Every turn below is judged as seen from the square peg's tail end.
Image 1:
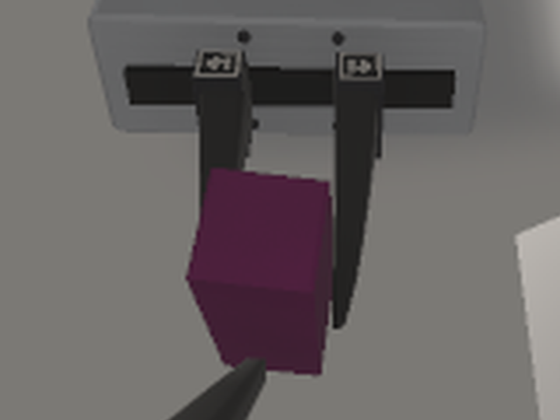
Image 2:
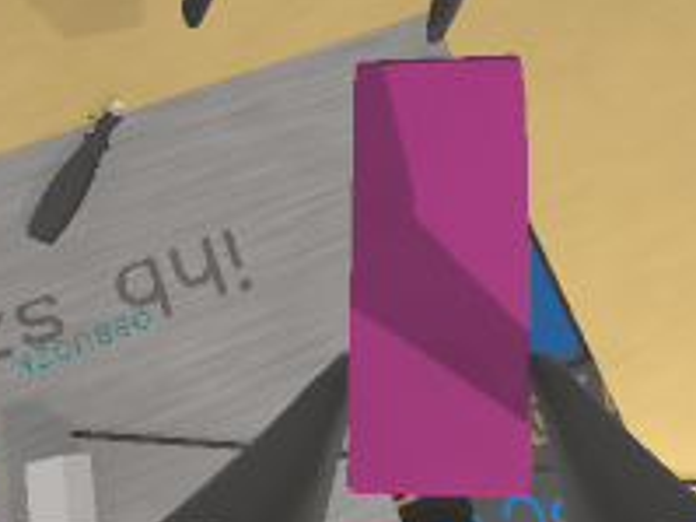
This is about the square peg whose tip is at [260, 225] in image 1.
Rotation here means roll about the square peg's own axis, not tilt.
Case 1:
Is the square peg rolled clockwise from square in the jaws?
no
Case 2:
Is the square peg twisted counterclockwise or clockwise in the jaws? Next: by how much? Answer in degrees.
counterclockwise, 7 deg
